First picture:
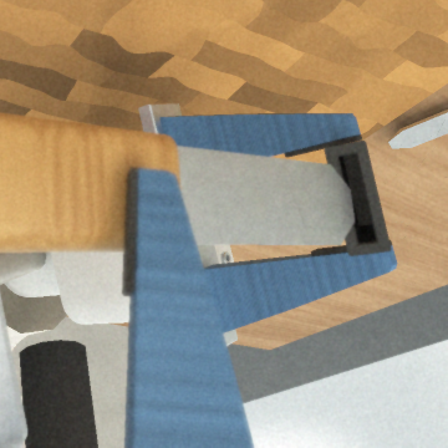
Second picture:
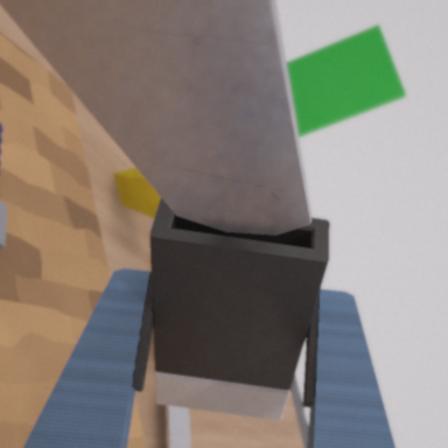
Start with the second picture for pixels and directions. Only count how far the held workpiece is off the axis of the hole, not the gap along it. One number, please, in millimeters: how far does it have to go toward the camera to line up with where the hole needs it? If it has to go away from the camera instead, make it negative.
-2 mm
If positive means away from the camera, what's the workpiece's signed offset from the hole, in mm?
-2 mm
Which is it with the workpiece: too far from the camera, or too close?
Too close to the camera, 2 mm.
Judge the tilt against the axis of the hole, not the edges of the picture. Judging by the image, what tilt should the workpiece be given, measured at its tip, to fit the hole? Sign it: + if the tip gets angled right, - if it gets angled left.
-12°
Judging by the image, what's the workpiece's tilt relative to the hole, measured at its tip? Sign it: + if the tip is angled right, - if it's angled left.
12°
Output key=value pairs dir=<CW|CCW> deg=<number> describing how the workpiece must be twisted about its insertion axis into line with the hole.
dir=CCW deg=2
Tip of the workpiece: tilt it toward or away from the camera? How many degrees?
Toward, 30°
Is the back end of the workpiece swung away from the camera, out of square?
No
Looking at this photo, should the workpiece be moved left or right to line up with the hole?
It should be moved left.
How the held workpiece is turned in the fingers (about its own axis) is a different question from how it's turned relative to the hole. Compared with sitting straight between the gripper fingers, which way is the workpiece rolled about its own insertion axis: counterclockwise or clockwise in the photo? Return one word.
counterclockwise
